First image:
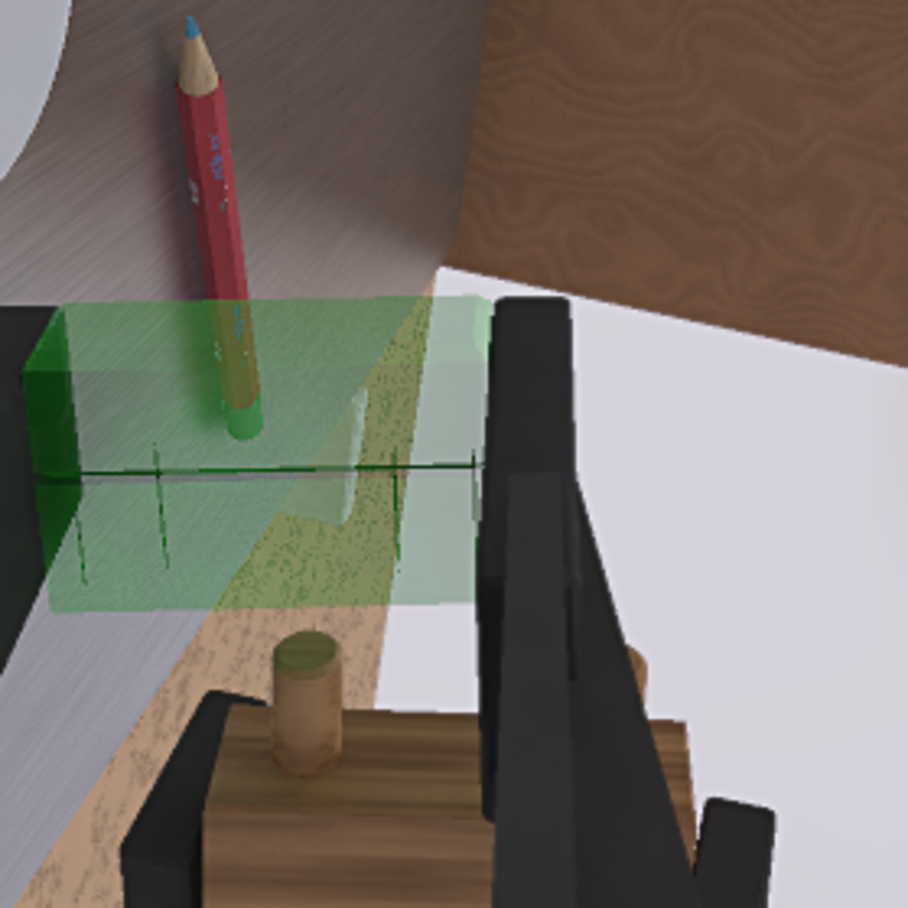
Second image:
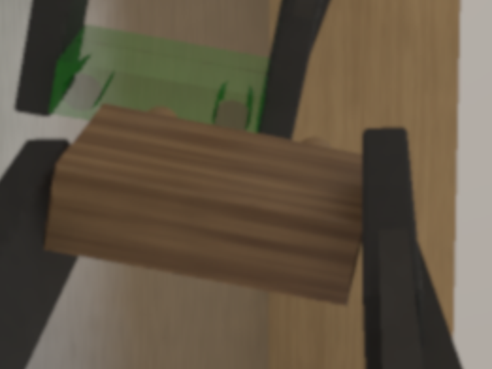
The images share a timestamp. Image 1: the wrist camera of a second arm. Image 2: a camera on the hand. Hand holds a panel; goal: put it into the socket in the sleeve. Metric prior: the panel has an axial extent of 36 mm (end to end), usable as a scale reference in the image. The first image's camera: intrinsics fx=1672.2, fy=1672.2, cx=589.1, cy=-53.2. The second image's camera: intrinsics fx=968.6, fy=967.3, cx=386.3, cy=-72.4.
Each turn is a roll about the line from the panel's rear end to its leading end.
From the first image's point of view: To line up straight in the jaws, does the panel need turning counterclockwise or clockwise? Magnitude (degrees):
Clockwise, 14°
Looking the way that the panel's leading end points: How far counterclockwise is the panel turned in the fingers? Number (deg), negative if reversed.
-14
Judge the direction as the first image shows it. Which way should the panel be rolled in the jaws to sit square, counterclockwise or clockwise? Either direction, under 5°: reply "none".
Clockwise
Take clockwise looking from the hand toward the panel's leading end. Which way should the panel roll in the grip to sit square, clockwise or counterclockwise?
Counterclockwise
